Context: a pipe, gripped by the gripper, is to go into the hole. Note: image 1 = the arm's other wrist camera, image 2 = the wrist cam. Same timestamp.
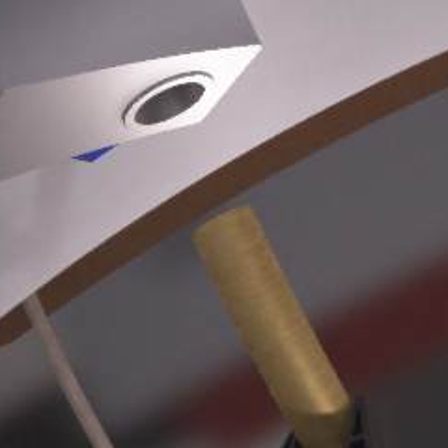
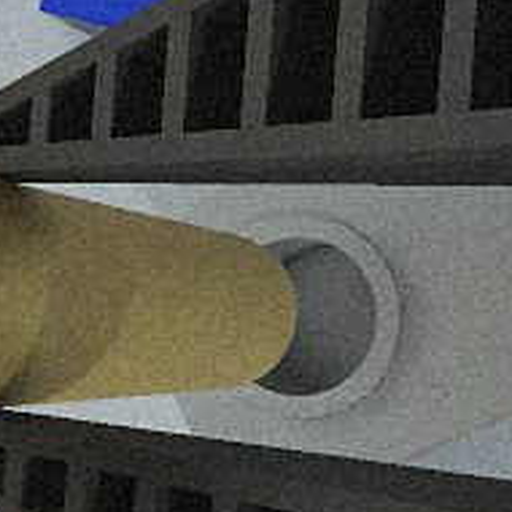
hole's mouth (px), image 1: [169, 104]
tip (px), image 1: [221, 221]
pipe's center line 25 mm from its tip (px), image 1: [262, 304]
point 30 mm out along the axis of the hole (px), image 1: [210, 197]
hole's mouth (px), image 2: [296, 316]
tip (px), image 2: [219, 311]
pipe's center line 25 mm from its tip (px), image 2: [146, 305]
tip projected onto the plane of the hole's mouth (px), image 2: [299, 316]
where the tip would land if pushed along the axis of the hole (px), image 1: [169, 103]
